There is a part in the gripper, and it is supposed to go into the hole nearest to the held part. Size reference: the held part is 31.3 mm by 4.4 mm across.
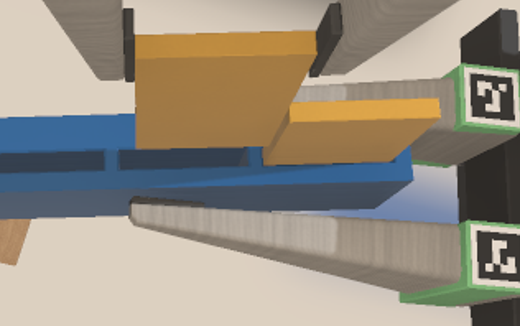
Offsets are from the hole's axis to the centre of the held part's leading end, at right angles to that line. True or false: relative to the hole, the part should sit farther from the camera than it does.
False
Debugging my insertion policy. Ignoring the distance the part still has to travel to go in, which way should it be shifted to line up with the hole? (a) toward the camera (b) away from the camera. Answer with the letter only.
a
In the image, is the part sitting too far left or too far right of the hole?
Right
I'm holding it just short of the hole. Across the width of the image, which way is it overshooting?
To the right.
